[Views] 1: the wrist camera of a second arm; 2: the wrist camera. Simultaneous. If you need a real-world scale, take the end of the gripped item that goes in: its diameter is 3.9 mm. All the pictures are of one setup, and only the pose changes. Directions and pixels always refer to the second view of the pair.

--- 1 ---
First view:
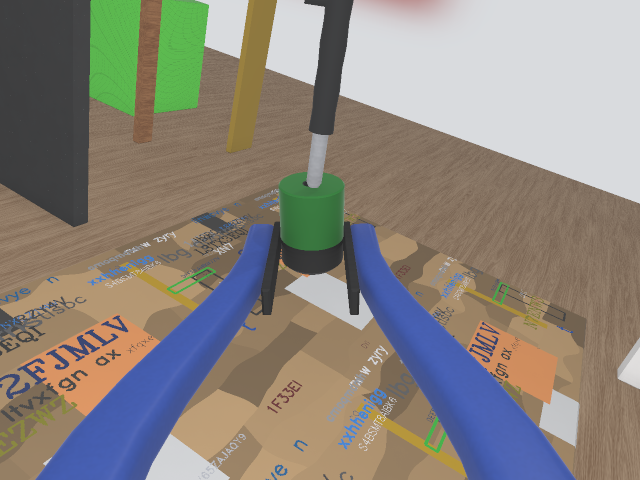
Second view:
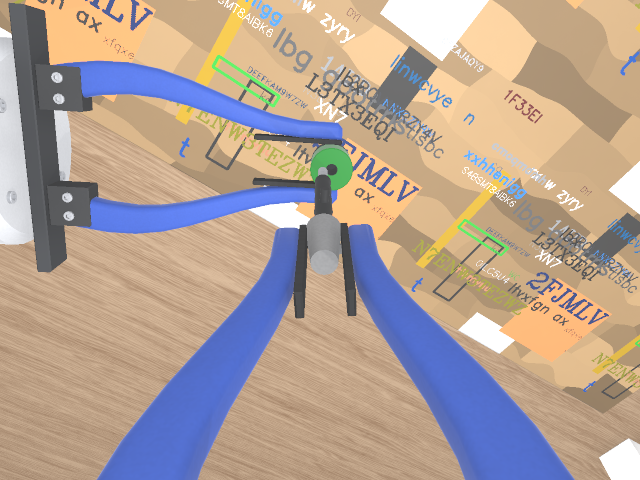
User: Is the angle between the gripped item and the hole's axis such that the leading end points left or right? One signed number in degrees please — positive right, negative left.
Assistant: 0

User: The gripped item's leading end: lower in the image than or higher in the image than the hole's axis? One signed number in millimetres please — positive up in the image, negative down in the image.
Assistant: -0.2
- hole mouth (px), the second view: (331, 169)
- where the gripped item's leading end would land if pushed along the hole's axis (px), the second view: (322, 170)
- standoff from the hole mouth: 0.8 mm

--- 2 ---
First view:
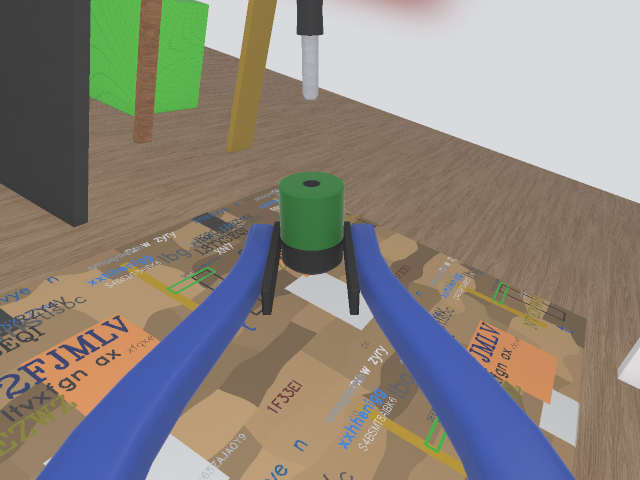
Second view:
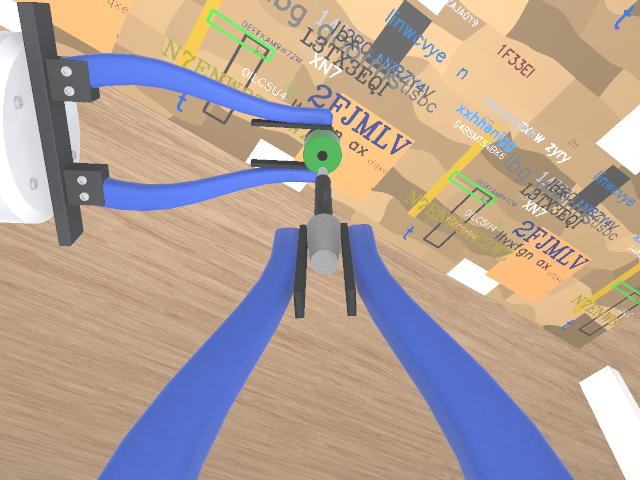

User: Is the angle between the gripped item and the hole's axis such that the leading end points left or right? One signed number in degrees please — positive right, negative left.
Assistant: 0

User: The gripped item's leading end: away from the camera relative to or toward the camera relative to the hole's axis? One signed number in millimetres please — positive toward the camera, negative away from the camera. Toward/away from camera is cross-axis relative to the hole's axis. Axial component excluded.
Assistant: 0.0
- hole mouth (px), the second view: (322, 155)
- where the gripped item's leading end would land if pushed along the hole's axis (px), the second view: (322, 155)
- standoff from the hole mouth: 22.1 mm
